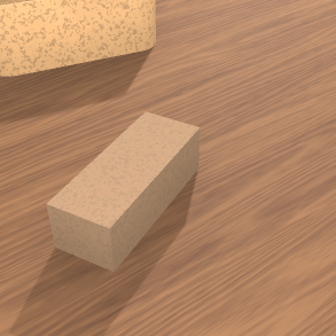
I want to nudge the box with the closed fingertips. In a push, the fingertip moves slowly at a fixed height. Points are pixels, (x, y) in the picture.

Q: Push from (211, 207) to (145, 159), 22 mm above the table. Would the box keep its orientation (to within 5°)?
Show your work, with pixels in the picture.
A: In the picture, it goes mostly left.
The center of mass is at (131, 184). Projected to the push's height, it's at (130, 170).
The push's line passes above the center of mass.
Pushing left, above the center of mass, turns it counterclockwise.
Answer: No
